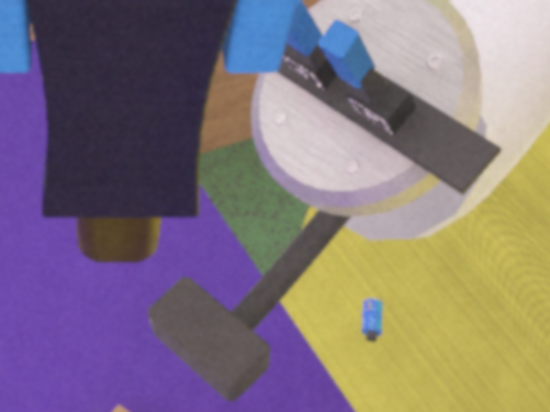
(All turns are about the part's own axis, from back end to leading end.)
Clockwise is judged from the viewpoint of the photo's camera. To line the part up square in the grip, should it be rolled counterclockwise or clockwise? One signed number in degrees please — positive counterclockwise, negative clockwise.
0
